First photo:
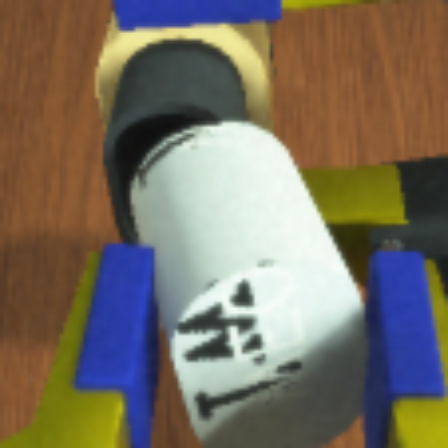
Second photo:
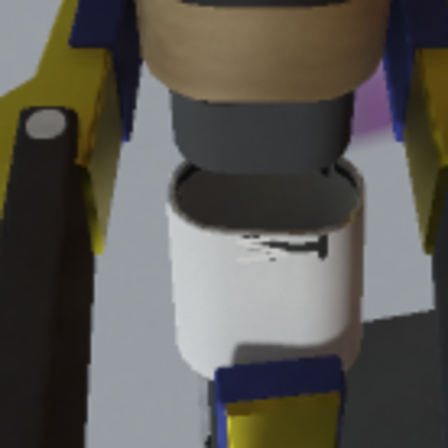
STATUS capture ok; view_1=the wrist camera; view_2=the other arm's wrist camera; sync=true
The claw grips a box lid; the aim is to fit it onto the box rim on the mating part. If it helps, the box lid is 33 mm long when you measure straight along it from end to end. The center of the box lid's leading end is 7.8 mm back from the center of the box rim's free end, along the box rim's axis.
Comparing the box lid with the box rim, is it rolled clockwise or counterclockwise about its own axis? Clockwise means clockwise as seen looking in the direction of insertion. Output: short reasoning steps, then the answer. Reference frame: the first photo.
Across its leading end, its midline runs from (141, 243) to (298, 199)
Matched to the box rim, that would run from (140, 238) to (298, 205)
So it's rolled about 5° counterclockwise
Final answer: counterclockwise
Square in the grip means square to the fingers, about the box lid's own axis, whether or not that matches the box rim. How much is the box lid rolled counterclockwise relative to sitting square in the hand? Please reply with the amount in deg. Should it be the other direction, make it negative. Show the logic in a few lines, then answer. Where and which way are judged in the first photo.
Across its leading end, its midline runs from (141, 243) to (298, 199)
Square in the fingers, that would run from (139, 231) to (298, 211)
So it's rolled about 10° counterclockwise
Final answer: +10
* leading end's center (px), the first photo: (220, 221)
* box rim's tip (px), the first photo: (176, 190)
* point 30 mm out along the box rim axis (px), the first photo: (159, 318)
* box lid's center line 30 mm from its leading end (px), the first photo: (271, 355)
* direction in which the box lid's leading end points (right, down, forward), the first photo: [-0.24, -0.61, 0.76]
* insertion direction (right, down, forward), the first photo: [0.01, -0.62, 0.78]
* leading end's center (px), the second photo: (266, 185)
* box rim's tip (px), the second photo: (262, 123)
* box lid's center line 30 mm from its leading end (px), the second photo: (268, 317)
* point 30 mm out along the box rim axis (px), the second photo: (262, 226)
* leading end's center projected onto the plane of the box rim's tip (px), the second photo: (266, 156)
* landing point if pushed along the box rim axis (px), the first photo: (222, 191)
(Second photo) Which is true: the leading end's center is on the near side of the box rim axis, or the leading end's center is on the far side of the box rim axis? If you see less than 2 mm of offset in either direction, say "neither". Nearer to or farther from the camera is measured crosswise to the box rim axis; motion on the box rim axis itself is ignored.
near side
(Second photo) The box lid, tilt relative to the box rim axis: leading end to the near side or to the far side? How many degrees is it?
far side, 15°
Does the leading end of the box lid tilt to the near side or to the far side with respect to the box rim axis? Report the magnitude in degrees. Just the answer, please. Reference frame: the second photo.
far side, 15°
